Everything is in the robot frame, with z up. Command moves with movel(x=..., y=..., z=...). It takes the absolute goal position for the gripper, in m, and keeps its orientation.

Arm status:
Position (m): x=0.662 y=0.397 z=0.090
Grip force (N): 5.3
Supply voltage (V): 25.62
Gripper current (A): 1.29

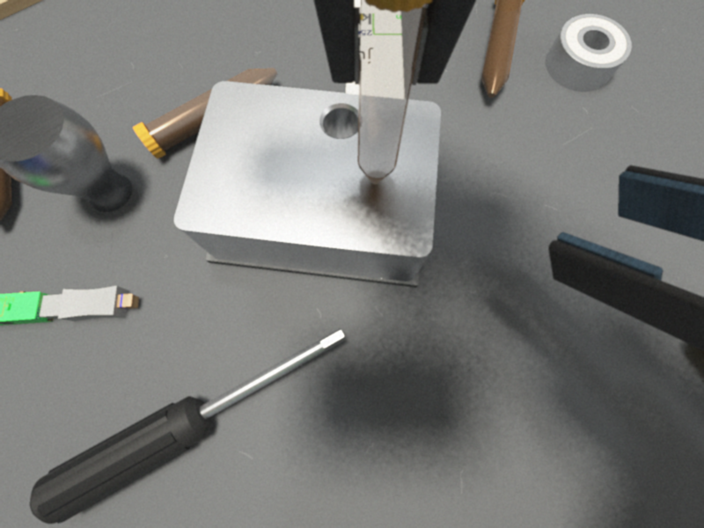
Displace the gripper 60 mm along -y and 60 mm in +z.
movel(x=0.662, y=0.337, z=0.150)
